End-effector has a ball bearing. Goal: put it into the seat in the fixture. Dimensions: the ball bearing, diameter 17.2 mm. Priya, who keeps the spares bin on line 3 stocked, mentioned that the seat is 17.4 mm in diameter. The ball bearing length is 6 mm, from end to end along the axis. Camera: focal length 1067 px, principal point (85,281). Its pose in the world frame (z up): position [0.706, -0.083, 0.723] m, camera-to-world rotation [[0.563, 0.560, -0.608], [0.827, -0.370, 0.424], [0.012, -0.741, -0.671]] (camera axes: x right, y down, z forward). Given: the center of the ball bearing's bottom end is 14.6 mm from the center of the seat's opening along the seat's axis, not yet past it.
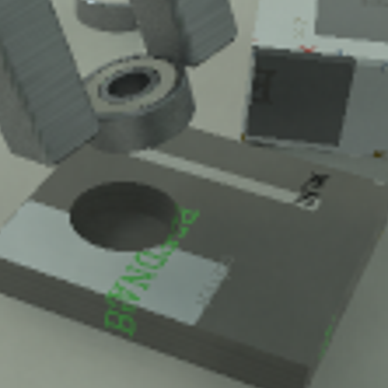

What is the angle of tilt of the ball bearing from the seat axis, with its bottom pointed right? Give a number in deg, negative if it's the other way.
16
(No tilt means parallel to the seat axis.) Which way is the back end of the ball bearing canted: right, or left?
It's canted left.
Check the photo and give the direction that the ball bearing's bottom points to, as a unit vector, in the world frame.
[0.18, 0.21, -0.96]
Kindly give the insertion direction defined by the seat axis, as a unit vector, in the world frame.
[0.00, 0.00, -1.00]
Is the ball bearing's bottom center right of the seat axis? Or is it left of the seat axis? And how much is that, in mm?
1.2 mm right
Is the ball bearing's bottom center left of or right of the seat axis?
Right
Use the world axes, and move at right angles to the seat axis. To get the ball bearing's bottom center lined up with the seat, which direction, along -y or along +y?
-y
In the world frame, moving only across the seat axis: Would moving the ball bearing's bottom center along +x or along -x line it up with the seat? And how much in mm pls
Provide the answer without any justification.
3.1 mm +x
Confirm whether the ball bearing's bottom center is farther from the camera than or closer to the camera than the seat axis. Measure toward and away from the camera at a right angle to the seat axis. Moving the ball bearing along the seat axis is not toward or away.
Farther
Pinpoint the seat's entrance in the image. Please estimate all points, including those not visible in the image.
(125,215)
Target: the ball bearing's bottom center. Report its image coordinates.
(138,118)
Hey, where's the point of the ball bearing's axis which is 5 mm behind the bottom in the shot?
(130,90)
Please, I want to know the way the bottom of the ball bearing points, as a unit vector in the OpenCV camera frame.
[0.26, 0.73, 0.63]
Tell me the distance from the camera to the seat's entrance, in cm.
16.5 cm
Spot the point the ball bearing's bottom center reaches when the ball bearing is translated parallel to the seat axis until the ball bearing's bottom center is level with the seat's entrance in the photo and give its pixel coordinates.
(134,196)
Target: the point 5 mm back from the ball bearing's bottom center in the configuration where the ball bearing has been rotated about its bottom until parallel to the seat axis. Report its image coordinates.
(140,89)
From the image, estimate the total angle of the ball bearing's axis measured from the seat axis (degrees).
16
